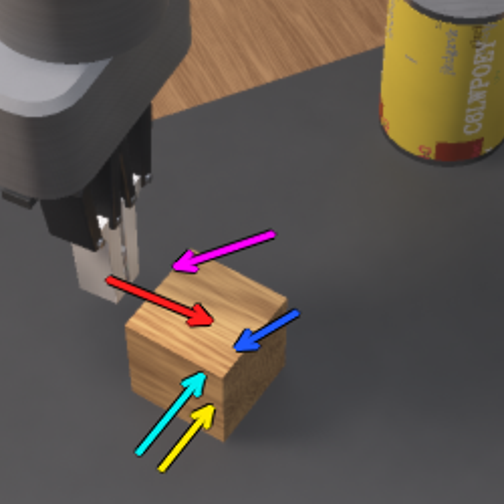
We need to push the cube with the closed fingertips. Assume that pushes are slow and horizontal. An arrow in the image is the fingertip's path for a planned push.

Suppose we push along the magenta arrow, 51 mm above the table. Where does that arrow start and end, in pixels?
From (271, 234) to (177, 266)

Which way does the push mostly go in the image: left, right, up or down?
left

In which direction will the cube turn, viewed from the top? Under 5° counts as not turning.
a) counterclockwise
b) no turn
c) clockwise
a
